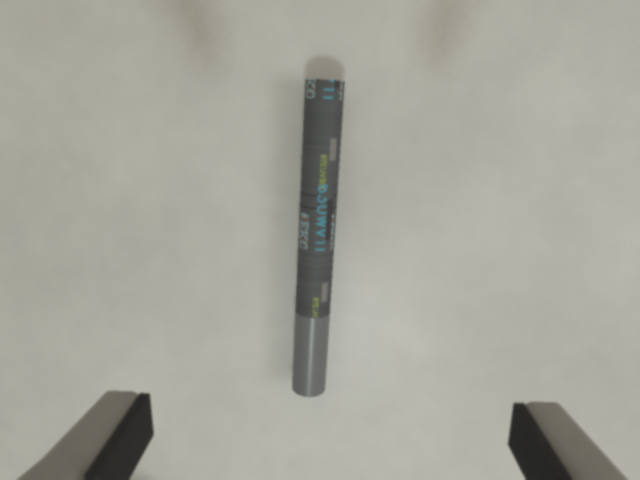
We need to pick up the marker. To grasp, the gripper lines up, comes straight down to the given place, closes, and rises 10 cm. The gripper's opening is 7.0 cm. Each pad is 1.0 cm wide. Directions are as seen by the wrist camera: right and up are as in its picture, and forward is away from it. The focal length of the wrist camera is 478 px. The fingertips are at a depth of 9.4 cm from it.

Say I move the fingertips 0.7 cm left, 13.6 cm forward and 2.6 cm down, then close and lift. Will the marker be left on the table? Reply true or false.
false

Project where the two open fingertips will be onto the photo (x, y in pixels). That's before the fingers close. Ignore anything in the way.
(237, 364) and (382, 367)

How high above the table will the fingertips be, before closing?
0.5 cm
